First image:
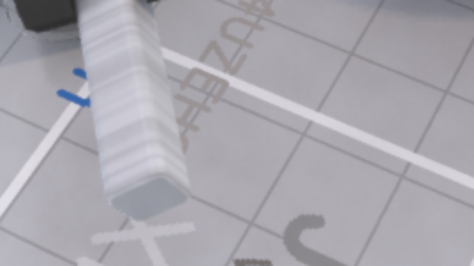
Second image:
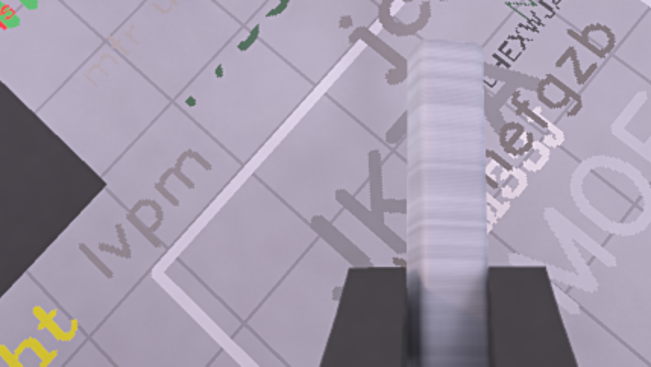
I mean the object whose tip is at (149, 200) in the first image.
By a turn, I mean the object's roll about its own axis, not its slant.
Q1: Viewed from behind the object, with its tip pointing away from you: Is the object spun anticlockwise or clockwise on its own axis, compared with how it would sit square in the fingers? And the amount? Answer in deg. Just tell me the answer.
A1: Clockwise, 17°

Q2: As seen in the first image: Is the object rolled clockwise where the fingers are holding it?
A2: No

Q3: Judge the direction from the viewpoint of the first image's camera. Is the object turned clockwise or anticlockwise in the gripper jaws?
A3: Anticlockwise

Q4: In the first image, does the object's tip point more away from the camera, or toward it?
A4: Toward
